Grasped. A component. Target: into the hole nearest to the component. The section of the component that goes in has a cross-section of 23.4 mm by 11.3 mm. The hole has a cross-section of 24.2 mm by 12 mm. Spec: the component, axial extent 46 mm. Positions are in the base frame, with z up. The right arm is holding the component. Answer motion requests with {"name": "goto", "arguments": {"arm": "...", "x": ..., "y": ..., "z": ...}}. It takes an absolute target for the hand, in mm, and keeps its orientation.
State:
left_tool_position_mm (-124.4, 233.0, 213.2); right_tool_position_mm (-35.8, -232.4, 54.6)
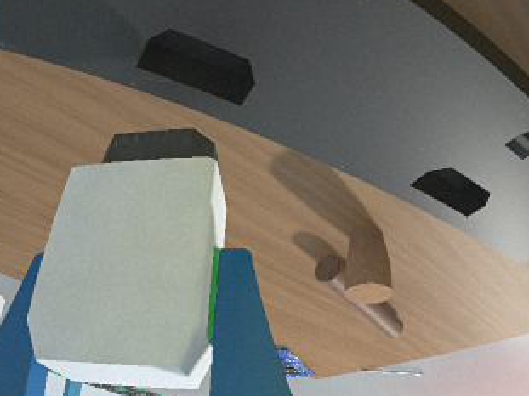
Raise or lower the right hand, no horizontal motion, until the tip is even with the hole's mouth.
{"name": "goto", "arguments": {"arm": "right", "x": -35.8, "y": -232.4, "z": 41.8}}

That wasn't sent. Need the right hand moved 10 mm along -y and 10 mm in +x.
{"name": "goto", "arguments": {"arm": "right", "x": -25.8, "y": -242.4, "z": 54.6}}
